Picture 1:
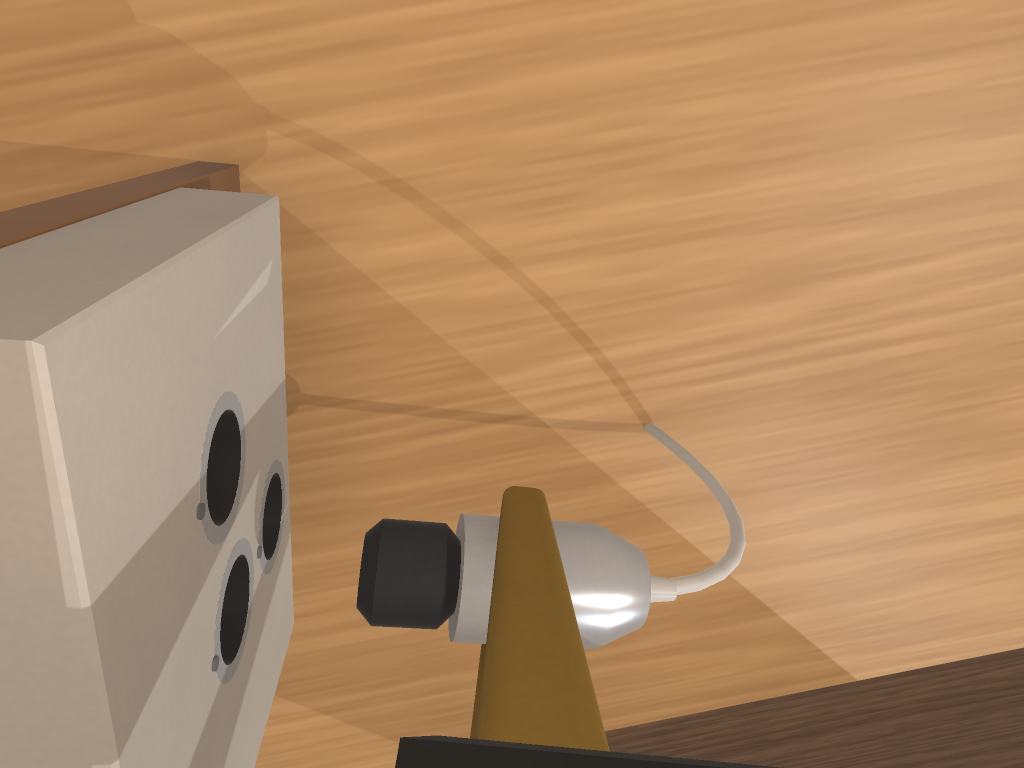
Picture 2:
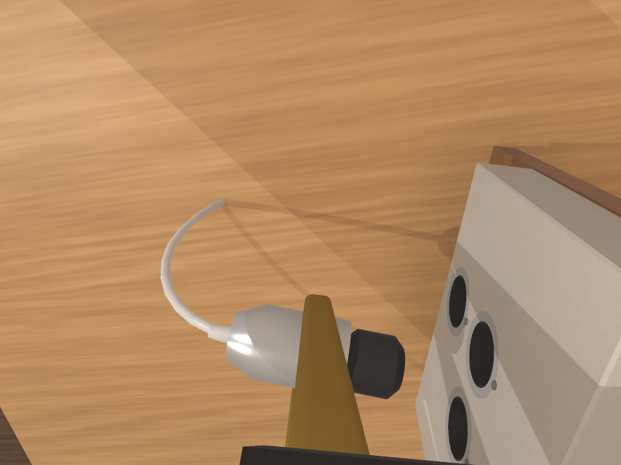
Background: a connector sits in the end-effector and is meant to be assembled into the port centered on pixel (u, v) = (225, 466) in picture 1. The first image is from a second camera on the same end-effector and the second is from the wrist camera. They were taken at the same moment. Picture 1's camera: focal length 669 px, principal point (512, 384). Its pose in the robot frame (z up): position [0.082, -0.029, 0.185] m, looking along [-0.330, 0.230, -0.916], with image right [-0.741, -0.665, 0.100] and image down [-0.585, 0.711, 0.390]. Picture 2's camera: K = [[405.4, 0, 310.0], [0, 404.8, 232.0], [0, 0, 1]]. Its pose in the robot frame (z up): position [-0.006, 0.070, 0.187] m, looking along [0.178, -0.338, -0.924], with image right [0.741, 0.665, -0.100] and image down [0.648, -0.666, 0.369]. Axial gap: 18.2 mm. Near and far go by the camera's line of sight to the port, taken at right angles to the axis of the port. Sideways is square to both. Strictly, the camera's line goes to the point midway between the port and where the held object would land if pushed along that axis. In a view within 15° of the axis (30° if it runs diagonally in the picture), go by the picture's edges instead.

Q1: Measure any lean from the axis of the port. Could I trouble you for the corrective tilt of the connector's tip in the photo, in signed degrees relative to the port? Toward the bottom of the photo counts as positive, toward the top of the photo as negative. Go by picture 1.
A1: +3°

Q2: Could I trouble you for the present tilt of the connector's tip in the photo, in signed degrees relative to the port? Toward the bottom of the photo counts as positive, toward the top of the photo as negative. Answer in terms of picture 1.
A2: -3°

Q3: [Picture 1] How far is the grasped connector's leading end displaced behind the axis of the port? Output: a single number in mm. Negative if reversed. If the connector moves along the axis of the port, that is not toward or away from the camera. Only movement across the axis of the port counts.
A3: 9.1

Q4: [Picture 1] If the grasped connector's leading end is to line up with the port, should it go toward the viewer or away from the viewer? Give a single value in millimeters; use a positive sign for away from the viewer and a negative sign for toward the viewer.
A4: -9.1

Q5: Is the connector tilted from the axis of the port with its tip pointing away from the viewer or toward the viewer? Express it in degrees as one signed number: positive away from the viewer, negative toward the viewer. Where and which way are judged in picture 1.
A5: -2

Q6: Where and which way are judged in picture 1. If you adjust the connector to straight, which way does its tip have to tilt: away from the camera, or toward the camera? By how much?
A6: Away from the camera, 2 degrees

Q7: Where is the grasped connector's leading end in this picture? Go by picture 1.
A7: (361, 569)

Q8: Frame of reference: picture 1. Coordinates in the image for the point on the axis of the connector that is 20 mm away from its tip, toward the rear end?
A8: (495, 578)

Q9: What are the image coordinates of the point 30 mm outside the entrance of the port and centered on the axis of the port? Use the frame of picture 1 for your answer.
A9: (448, 474)

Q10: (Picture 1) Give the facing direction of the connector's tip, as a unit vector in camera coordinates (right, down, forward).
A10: [-0.98, -0.11, -0.15]

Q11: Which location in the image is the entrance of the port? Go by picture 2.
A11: (457, 427)

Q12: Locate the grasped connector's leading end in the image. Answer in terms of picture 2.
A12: (399, 368)

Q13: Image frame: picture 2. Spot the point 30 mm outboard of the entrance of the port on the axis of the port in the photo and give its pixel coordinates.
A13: (343, 410)

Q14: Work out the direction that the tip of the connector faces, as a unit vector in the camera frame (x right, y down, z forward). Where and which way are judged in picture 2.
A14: [0.98, 0.19, -0.03]

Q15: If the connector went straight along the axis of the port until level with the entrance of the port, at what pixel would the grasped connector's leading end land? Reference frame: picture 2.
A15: (473, 379)

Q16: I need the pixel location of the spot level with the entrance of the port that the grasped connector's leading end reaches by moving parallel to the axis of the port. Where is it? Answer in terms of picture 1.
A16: (232, 568)

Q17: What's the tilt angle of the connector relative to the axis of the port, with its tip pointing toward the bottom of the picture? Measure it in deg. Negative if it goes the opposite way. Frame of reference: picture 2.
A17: 3
